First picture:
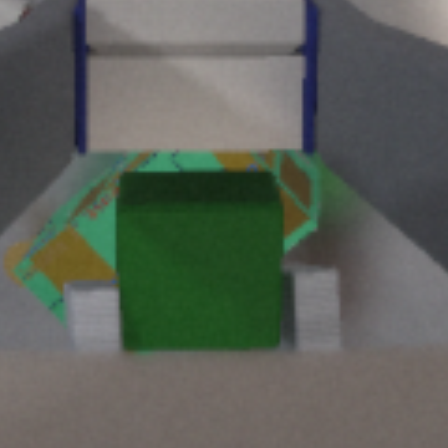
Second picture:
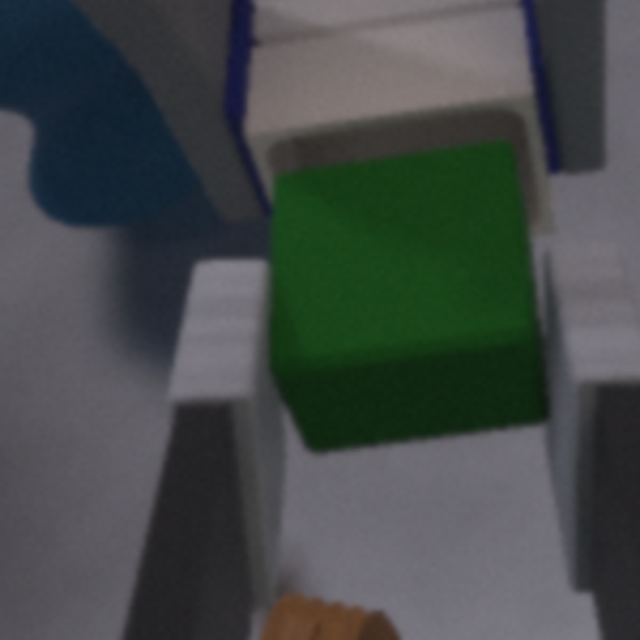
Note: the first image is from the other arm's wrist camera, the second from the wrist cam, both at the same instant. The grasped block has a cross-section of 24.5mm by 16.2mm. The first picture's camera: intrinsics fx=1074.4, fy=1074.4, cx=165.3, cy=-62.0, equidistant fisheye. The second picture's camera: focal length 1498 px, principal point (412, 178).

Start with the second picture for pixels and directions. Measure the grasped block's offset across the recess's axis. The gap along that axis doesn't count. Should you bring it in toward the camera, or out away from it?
Out away from it
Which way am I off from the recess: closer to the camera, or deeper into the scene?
Closer to the camera.
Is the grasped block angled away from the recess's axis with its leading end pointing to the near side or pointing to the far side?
near side
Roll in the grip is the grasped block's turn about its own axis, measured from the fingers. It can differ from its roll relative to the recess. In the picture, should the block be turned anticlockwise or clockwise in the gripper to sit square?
clockwise
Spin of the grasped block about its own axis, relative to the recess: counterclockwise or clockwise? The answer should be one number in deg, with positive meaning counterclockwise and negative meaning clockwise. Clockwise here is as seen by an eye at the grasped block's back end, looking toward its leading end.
0
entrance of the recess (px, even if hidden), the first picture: (193, 130)
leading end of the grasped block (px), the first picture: (198, 186)
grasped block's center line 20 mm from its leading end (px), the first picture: (198, 304)
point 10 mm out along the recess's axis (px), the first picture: (192, 191)
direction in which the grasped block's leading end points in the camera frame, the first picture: [-0.01, -0.99, -0.13]
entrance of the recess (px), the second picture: (407, 186)
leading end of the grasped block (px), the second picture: (405, 200)
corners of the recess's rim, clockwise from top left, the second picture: (260, 141), (522, 104), (544, 227), (303, 259)
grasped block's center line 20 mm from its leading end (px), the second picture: (412, 360)
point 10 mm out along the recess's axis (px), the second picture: (408, 255)
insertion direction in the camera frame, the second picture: [-0.02, -0.73, 0.69]
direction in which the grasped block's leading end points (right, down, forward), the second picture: [-0.04, -0.75, 0.66]
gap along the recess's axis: 7.3 mm
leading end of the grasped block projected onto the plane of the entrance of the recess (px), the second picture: (404, 150)
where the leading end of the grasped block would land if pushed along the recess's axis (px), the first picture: (198, 140)
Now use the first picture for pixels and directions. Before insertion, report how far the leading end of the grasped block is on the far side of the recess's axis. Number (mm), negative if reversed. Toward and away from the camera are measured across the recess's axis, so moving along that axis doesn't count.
-5.6
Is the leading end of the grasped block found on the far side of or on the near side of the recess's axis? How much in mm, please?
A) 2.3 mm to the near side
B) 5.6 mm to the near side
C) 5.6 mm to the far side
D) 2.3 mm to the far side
B
